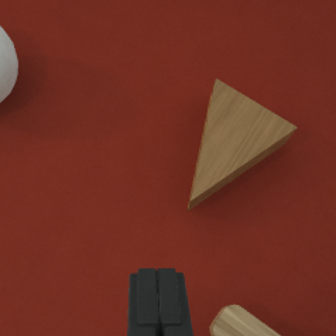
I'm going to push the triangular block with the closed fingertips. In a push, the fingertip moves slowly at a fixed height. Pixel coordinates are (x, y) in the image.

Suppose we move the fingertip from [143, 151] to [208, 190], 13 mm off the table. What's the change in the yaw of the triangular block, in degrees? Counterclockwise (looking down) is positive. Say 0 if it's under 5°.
26
